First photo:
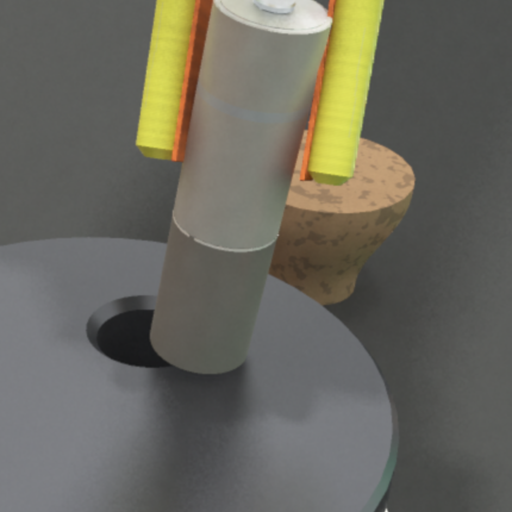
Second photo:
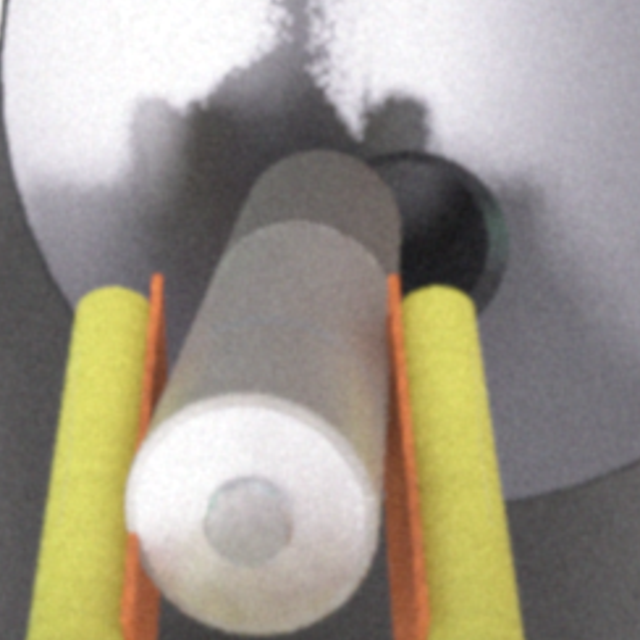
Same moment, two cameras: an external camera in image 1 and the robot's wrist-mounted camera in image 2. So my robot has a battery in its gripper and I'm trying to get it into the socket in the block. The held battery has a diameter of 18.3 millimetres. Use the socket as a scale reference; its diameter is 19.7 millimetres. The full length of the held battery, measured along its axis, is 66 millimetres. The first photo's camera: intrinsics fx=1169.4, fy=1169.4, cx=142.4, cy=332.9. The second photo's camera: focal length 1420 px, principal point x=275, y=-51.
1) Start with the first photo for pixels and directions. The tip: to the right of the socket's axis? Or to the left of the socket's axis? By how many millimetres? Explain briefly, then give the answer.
Tip at x=198, y=344, socket at x=148, y=330
Gap along the axis ≈ 1.1 mm
Pushed straight in, it lands at x=198, y=348
Its miss has a component of 50.5 px to the right
Scale that way ≈ 5.36 px/mm
Offset = 50.5 / 5.36 = 9.4 mm
=> Right, 9.4 mm

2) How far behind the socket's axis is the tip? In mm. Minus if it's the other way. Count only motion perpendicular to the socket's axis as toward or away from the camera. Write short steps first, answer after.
The first photo: tip at x=198, y=344, socket at x=148, y=330
The second photo: tip at x=321, y=226, socket at x=408, y=248
Let g be the gap along the axis, d the offset away from the first photo's camera, and s the offset to the right in the first photo
s ≈ 9.4 mm
In the first photo it looks -2.1 mm out along the axis: 0.82 g + 0.57 d - 0.02 s = -2.1
In the second photo it looks -5.0 mm out along the axis: 0.34 g + 0.94 d - 0.07 s = -5.0
Solving: g = 1.2 mm, d = -5.0 mm
=> -5.0

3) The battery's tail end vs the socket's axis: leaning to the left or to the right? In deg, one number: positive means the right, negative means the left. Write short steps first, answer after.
Tip at x=198, y=344
50 mm back along its center line: x=253, y=96
If it were straight, that would be at x=219, y=90
The difference has a component of 34.3 px to the right
At about 6.28 px/mm, that's 34.3 / 6.28 = 5.5 mm
Its tail end leans asin(5.5 / 50) = 6° that way, so its tip points to the left
=> 6

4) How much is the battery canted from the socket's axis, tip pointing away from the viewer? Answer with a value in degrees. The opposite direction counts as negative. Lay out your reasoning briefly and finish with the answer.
If it were straight, the battery would be seen about 54° from end-on
It's seen about 54° from end-on
Its tail end leans 54 - 54 = 0°
=> 0
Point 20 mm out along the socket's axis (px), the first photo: x=153, y=238
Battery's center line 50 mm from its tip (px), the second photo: x=273, y=422
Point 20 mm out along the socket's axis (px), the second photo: x=426, y=313
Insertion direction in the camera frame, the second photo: [0.00, -0.13, 0.99]
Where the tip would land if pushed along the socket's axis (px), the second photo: x=321, y=223

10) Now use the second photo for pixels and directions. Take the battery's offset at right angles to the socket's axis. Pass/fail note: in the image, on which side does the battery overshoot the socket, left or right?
Left

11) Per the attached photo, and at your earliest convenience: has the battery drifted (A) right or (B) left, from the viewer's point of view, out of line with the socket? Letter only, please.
B

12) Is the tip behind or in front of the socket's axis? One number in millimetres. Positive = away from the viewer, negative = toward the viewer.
-5.0

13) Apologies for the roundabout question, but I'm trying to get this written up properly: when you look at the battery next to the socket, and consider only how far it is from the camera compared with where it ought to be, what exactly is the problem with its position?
It's too close to the camera
